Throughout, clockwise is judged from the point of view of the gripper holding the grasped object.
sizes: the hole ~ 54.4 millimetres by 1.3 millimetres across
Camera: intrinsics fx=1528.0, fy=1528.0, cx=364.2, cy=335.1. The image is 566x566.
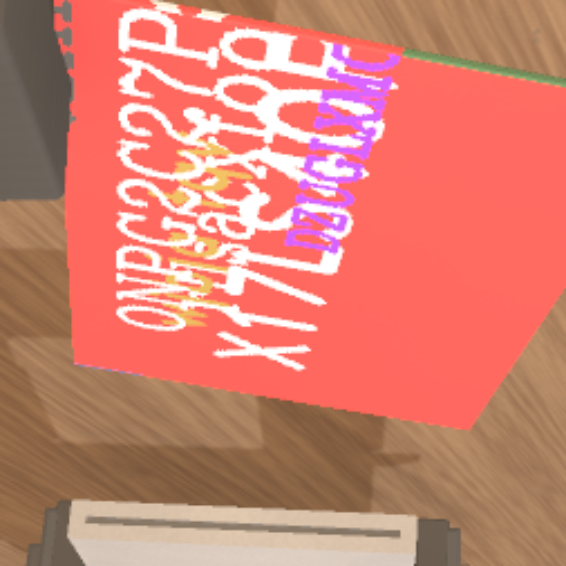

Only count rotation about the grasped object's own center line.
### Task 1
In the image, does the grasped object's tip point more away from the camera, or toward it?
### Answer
Away

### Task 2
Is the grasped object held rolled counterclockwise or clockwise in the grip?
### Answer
Clockwise
